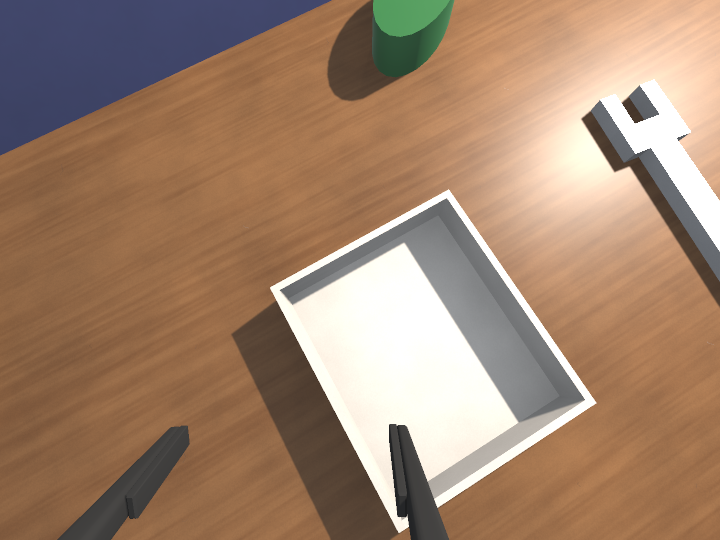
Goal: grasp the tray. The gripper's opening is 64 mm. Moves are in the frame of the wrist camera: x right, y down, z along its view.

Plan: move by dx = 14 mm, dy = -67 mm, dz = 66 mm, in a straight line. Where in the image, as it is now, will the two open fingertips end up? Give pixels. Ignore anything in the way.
(277, 241) and (407, 239)

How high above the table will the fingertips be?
56 mm

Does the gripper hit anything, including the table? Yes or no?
No

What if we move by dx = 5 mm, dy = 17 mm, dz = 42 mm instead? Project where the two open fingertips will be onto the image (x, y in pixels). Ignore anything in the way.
(243, 433) and (392, 431)

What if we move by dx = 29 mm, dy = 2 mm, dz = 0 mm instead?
(278, 439) and (478, 437)

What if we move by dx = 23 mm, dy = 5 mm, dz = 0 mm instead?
(261, 451) and (461, 449)

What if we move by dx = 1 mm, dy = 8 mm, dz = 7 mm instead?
(200, 449) and (389, 448)

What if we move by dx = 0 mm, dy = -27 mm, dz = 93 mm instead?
(263, 315) and (376, 313)

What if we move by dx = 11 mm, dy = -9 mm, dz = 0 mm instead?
(223, 407) and (423, 405)

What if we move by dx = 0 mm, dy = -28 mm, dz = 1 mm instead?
(190, 346) and (388, 345)
